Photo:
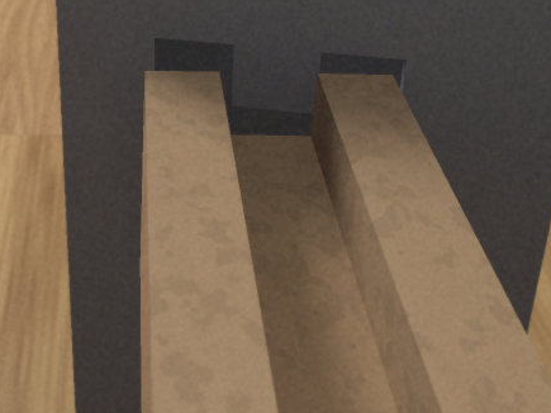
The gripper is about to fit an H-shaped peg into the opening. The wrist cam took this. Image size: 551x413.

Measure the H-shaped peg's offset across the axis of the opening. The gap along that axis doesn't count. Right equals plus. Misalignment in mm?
-1 mm

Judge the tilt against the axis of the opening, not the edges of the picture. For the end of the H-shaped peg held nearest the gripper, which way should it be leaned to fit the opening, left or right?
left
